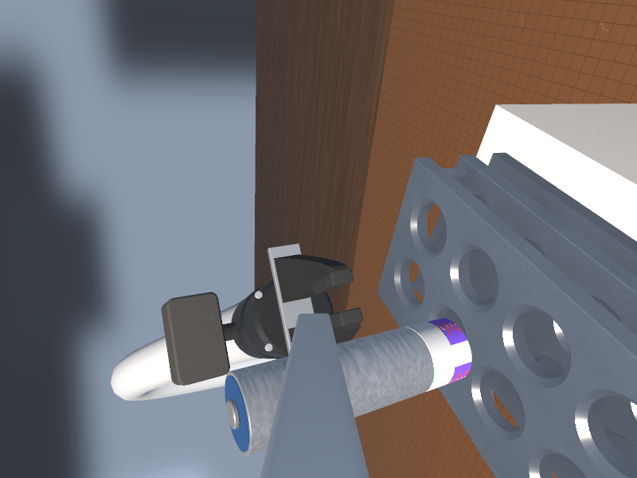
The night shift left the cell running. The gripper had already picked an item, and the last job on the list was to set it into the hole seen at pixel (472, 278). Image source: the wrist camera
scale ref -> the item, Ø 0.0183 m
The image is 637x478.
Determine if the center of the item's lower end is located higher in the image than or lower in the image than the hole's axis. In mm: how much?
Lower, 19.5 mm
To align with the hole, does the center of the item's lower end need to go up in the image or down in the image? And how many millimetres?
Up, 19.5 mm
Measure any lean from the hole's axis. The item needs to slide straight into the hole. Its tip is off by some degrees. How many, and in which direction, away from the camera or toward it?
8 degrees, away from the camera.
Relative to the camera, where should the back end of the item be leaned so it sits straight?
Away from the camera
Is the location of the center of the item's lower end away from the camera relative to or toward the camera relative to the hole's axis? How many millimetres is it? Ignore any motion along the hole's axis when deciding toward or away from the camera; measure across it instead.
Toward, 6.9 mm
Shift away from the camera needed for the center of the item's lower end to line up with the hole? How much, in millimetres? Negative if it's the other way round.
6.9
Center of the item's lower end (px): (448, 348)
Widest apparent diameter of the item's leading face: 65 px
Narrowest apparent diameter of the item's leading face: 42 px
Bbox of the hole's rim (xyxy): [453, 249, 493, 307]
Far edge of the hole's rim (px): (455, 283)
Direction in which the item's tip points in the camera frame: [0.88, -0.10, 0.47]
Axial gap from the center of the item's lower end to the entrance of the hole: 21.4 mm
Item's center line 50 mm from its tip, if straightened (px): (286, 388)
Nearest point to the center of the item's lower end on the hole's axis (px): (419, 288)
